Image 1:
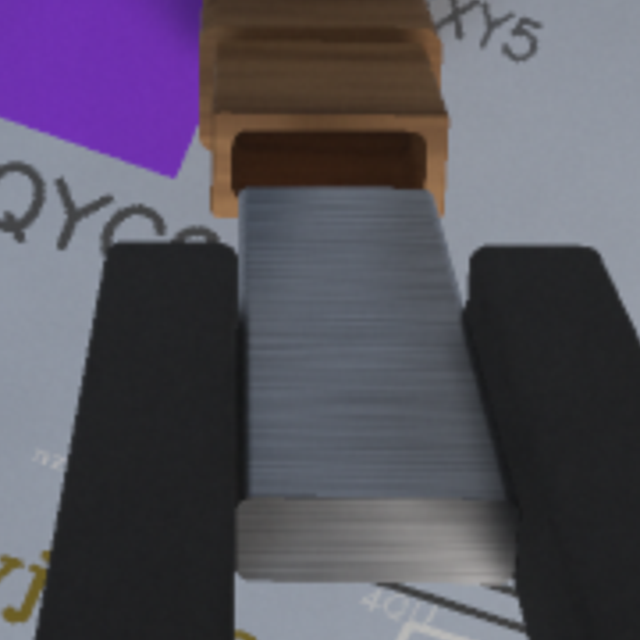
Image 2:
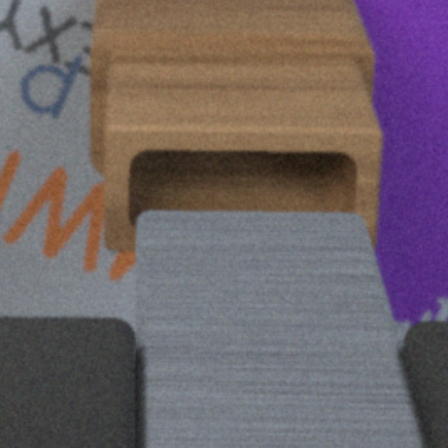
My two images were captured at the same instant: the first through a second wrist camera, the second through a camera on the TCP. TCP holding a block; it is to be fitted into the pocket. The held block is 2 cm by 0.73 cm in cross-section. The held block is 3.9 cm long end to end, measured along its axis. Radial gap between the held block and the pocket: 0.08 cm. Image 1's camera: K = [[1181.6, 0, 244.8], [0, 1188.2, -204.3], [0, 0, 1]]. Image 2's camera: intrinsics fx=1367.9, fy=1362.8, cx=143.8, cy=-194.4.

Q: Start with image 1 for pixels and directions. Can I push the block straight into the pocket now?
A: Yes. It's lined up and straight, so guide it straight in.
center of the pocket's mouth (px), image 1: (329, 167)
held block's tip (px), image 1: (335, 219)
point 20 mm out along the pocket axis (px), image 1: (343, 281)
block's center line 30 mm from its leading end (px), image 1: (364, 444)
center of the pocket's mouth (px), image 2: (242, 192)
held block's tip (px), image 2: (250, 248)
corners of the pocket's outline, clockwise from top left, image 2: (129, 149), (358, 151), (353, 235), (128, 232)
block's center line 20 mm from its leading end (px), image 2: (270, 400)
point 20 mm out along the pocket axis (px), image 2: (259, 322)
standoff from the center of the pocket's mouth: 9.7 mm
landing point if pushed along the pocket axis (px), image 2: (242, 190)
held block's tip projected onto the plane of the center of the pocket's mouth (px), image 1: (329, 168)
